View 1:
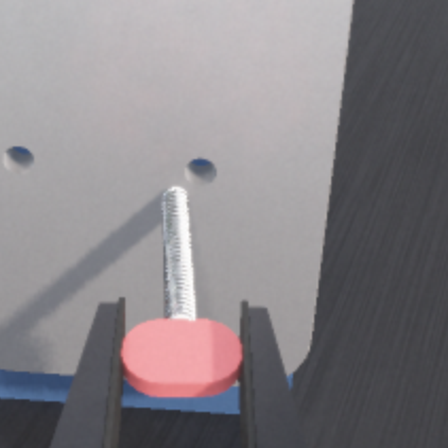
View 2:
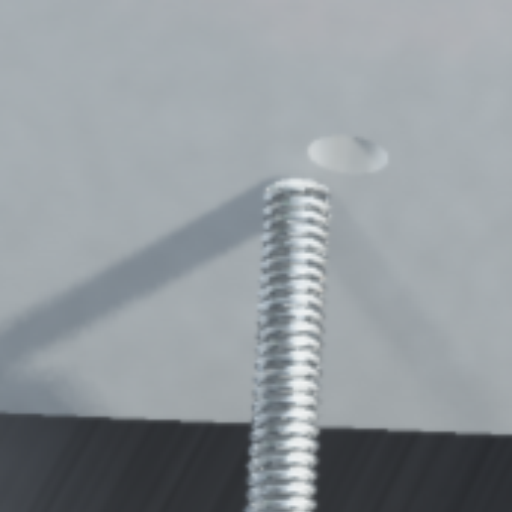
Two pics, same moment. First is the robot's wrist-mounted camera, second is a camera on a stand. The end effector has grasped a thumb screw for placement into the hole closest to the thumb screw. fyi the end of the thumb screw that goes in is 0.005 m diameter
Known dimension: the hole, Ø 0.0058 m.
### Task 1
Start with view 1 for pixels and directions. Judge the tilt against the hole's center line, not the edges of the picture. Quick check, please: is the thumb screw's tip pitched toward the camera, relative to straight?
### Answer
Yes
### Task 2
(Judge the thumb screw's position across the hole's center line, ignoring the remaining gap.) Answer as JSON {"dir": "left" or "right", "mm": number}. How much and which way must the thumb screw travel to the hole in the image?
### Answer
{"dir": "right", "mm": 4.4}
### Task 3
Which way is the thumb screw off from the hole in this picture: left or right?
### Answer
left
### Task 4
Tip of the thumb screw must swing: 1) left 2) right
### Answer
2
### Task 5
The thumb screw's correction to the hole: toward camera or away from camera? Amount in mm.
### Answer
Toward camera, 5.5 mm.
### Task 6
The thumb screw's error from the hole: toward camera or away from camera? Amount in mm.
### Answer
Away from camera, 5.5 mm.
